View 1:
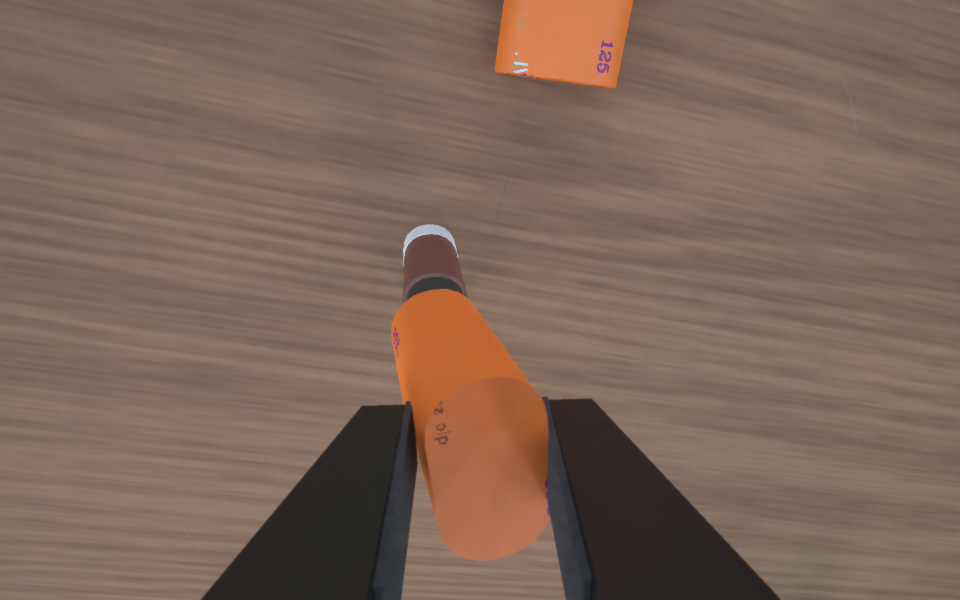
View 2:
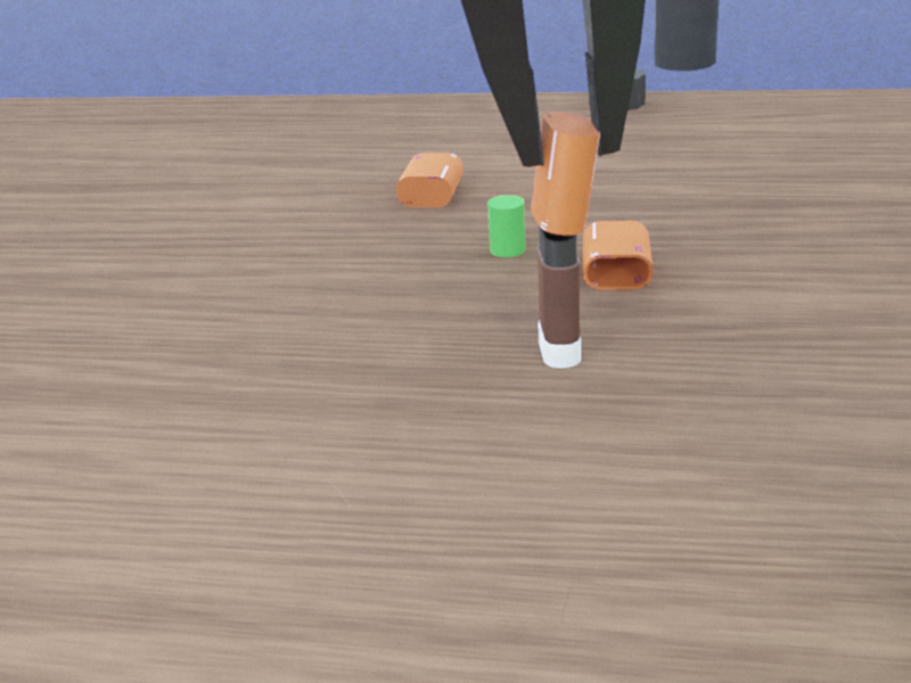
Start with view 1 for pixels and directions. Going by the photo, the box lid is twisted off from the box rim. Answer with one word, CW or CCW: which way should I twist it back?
CW
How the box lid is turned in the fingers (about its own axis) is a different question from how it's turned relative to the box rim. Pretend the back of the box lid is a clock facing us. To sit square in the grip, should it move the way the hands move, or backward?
It should move the way the hands move, 5°.
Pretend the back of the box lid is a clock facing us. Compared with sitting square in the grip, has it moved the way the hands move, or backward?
It has moved backward, 5°.
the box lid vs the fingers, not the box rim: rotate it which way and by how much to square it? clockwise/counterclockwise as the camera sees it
clockwise, 5°
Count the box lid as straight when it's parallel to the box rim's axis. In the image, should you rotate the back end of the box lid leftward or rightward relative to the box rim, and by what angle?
Leftward, 9°
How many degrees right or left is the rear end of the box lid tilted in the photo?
9° right.
